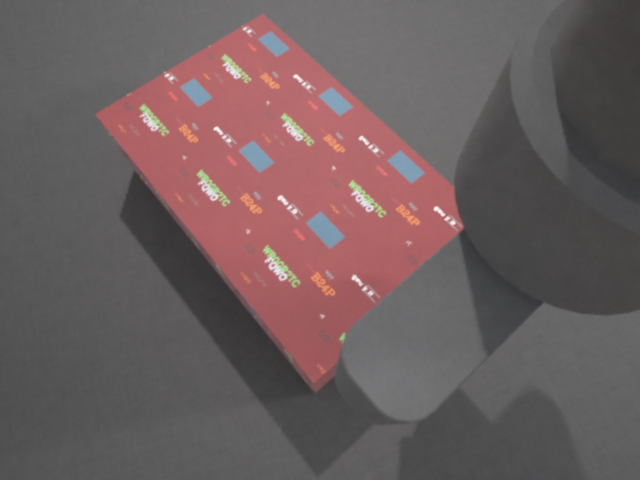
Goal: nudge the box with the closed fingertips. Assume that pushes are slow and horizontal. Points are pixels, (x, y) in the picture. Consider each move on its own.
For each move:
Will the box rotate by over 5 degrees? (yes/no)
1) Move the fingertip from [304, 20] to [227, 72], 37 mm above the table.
yes
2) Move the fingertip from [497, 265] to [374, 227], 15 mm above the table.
no
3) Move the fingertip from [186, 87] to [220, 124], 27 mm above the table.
no
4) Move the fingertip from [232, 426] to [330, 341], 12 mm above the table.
yes
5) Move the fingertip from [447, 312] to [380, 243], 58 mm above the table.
no
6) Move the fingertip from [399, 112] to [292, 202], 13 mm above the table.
no
